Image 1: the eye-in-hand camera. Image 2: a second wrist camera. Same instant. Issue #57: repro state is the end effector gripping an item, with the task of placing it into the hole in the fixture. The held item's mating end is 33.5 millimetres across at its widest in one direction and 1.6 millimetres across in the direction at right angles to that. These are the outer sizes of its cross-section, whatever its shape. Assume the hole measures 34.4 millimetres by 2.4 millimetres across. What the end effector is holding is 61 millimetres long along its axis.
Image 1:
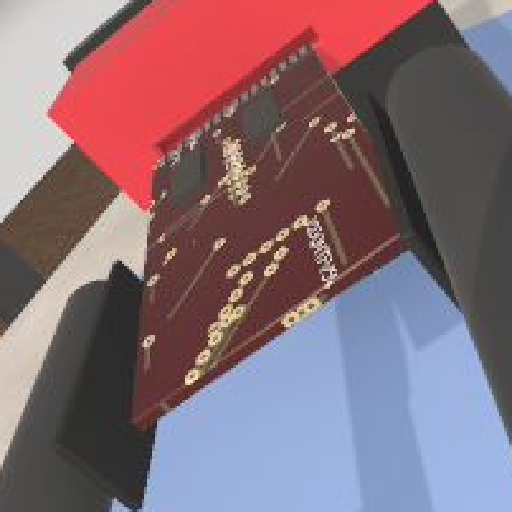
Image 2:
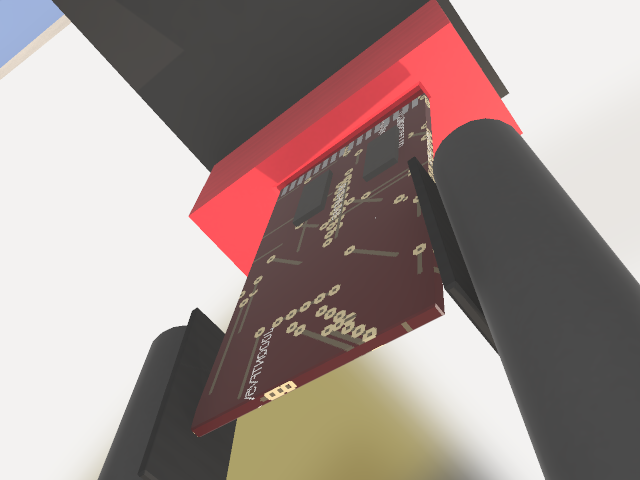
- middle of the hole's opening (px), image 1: [235, 96]
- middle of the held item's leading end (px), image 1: [231, 107]
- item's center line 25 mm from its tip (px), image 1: [243, 168]
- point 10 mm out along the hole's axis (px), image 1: [235, 118]
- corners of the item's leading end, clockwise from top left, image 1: [153, 163], [308, 41], [313, 48], [160, 170]
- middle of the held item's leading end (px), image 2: [351, 146]
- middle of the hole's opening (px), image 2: [347, 144]
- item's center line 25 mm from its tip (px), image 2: [337, 211]
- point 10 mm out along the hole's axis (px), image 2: [346, 164]
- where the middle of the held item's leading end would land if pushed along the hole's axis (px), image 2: [351, 140]
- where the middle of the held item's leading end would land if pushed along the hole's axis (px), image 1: [231, 100]

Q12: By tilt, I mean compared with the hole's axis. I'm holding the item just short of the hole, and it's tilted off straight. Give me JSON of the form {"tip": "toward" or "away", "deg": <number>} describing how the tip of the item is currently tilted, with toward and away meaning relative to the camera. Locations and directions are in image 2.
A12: {"tip": "toward", "deg": 2}

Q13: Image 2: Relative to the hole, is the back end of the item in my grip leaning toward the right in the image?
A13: No

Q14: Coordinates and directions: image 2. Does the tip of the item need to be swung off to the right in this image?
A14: No.

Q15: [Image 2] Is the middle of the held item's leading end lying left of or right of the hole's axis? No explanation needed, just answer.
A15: right

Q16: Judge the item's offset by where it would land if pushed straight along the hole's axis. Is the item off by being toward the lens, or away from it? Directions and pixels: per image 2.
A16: Toward the lens, 0.8 mm.

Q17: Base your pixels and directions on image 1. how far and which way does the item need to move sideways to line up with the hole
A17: 0.7 mm right

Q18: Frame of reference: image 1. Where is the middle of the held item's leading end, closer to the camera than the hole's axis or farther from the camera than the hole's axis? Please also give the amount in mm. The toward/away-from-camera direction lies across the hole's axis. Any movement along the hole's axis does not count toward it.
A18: 0.8 mm farther
